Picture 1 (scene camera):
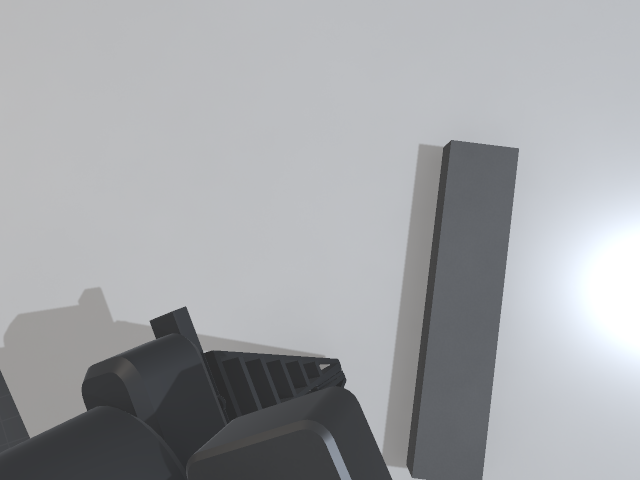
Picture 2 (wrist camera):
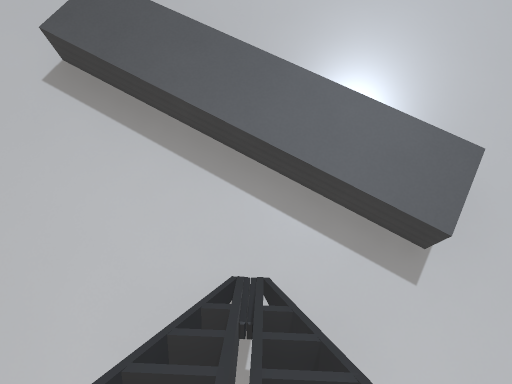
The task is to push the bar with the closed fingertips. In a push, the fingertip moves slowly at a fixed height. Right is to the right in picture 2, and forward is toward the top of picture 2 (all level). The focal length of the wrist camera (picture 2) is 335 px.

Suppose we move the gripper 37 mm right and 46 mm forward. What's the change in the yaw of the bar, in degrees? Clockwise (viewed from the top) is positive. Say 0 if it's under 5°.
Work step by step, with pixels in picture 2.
The push goes from [250, 284] to [366, 137].
In picture 2, it goes mostly up.
The center of mass is at [242, 97].
The push's line passes right of the center of mass.
Pushing up, right of the center of mass, turns it counterclockwise.
Answer: -17

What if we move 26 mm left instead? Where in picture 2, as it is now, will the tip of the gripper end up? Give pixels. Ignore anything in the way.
[154, 284]

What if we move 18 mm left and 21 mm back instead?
[179, 368]

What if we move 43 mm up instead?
[242, 250]
